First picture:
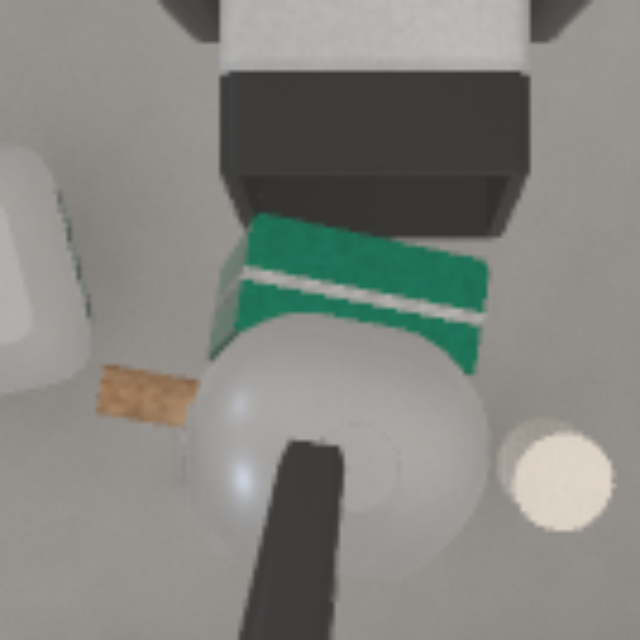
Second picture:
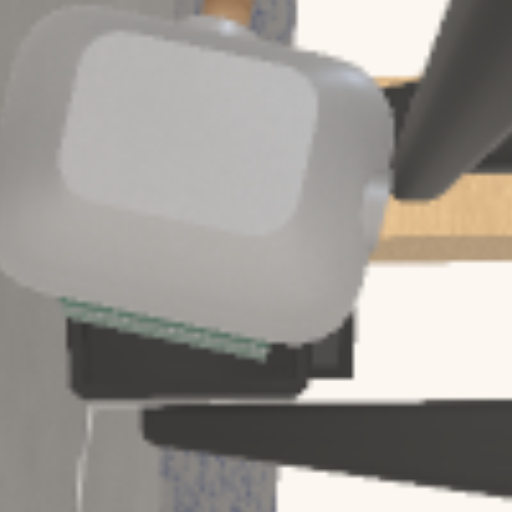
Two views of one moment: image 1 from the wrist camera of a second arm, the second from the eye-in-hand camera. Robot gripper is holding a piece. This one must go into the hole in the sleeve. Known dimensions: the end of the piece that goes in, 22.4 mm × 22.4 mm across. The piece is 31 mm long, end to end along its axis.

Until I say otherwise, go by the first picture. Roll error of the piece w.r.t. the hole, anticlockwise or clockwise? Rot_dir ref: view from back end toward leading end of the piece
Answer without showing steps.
clockwise

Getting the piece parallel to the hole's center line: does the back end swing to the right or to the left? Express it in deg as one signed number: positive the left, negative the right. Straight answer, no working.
-8.7

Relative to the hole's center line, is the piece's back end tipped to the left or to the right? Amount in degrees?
left, 8.7°

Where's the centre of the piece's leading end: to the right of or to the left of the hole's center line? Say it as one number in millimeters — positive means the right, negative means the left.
-2.5

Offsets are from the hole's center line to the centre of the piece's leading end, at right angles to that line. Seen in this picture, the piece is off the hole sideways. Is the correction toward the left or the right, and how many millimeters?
Toward the right, 2.5 mm

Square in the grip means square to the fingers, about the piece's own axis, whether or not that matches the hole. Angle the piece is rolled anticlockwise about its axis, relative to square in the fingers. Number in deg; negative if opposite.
-12.0

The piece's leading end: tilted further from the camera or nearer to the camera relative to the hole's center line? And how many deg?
further, 1.2°
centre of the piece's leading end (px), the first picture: (349,258)
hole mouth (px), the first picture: (374,208)
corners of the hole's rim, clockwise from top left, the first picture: (239,175), (510,175), (487,236), (261,236)
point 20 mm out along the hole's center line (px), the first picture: (374,409)
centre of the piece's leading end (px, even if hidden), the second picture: (186,241)
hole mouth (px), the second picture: (188,271)
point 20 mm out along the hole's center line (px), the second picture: (185,244)
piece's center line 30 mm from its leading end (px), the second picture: (188,137)
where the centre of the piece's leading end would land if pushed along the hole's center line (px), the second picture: (187,248)
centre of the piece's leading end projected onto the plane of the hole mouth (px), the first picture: (349,208)
